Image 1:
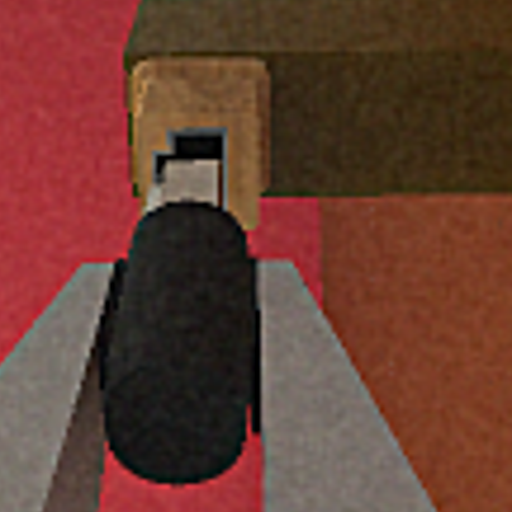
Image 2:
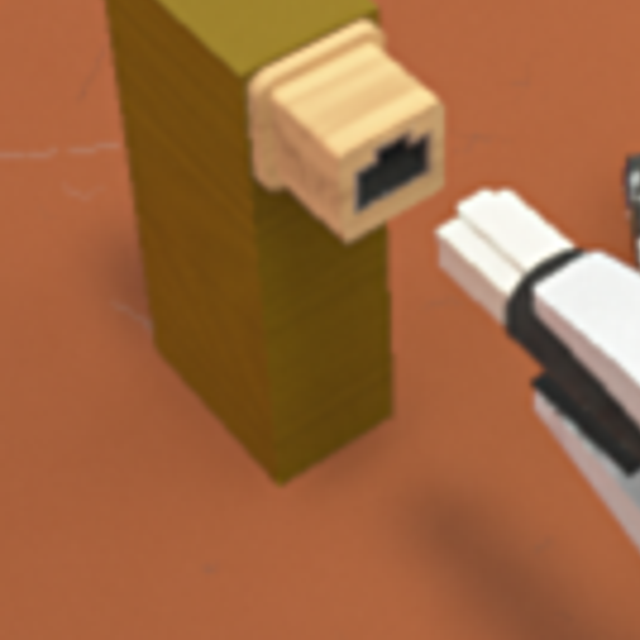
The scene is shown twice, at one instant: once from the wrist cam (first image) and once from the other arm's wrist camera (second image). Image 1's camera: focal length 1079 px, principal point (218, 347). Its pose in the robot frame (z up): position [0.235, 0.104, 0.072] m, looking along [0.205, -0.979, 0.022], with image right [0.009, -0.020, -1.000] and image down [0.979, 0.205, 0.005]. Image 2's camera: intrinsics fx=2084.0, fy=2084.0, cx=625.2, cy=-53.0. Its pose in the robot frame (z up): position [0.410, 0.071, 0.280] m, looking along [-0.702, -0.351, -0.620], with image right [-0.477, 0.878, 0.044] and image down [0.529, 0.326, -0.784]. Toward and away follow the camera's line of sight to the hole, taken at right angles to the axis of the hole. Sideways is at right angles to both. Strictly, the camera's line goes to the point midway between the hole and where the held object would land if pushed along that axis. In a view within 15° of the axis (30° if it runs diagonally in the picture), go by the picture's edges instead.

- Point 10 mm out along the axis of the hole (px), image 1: (195, 202)
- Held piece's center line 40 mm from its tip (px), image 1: (179, 375)
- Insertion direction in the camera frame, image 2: [-0.66, -0.49, 0.57]
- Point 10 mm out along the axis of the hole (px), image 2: (438, 213)
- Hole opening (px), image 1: (198, 173)
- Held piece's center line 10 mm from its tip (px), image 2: (519, 269)
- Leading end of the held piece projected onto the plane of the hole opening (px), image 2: (405, 165)
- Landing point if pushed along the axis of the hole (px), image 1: (198, 159)
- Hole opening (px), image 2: (393, 172)
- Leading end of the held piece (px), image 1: (194, 203)
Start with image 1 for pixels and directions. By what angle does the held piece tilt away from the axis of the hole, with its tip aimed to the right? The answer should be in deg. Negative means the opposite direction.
0
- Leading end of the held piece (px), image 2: (471, 226)
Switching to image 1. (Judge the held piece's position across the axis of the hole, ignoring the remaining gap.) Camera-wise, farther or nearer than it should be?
Nearer
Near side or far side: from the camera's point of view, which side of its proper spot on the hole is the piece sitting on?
Near side
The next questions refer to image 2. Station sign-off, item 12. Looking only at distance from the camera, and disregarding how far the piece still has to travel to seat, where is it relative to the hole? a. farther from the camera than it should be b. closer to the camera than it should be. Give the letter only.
a
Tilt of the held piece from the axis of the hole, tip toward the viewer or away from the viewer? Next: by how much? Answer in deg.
0°
